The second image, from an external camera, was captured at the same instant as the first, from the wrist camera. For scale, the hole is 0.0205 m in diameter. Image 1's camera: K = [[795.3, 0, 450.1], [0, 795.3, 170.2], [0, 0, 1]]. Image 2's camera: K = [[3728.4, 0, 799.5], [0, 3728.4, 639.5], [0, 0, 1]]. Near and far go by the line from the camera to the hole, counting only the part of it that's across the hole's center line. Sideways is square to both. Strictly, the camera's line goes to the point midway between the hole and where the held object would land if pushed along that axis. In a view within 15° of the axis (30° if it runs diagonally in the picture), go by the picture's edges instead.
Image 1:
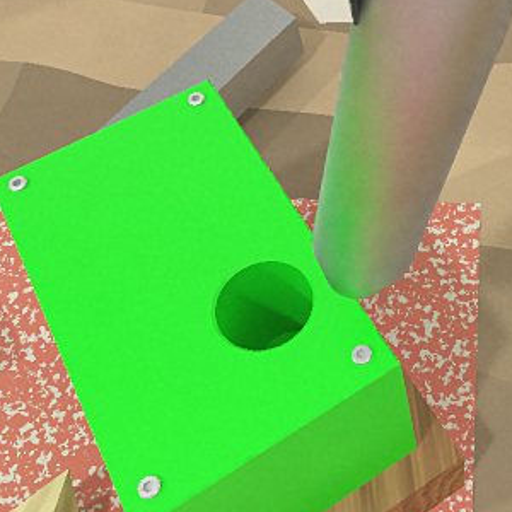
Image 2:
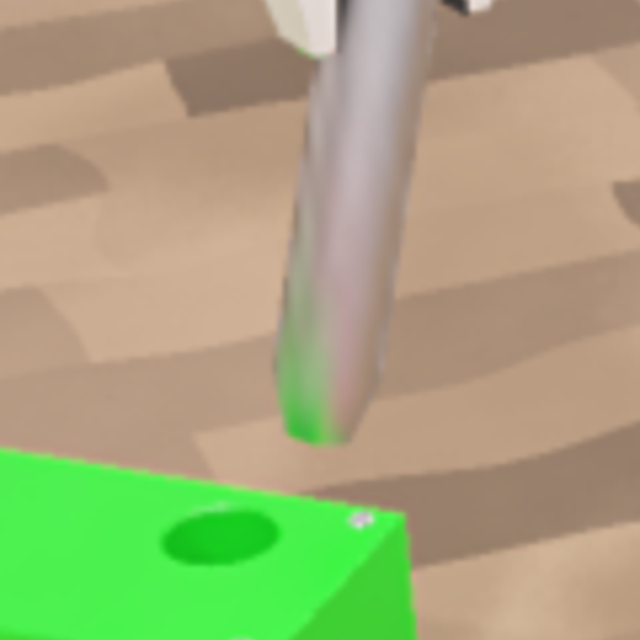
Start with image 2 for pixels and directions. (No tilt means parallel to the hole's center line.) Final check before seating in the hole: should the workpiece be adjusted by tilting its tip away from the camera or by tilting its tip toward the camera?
It should be adjusted by tilting its tip 5° away from the camera.

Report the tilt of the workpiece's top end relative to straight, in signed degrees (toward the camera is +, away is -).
-5°

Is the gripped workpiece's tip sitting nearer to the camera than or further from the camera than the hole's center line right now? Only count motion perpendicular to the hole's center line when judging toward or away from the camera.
Further

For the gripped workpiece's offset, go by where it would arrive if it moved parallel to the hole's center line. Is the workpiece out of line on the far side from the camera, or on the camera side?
On the far side from the camera, 9 mm.

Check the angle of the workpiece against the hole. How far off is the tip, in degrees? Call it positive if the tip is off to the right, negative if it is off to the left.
-14°

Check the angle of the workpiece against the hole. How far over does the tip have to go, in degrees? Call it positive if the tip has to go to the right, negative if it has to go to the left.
+14°
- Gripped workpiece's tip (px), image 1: [355, 270]
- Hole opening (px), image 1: [263, 302]
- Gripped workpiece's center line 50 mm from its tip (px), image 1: [401, 114]
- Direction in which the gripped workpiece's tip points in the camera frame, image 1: [-0.23, 0.55, 0.80]
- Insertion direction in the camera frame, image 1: [0.02, 0.58, 0.81]
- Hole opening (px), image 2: [221, 534]
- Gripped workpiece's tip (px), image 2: [318, 432]
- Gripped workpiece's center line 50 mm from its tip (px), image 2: [357, 159]
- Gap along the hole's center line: 13 mm
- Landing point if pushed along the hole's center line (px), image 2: [325, 497]
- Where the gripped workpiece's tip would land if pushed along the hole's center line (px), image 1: [363, 300]
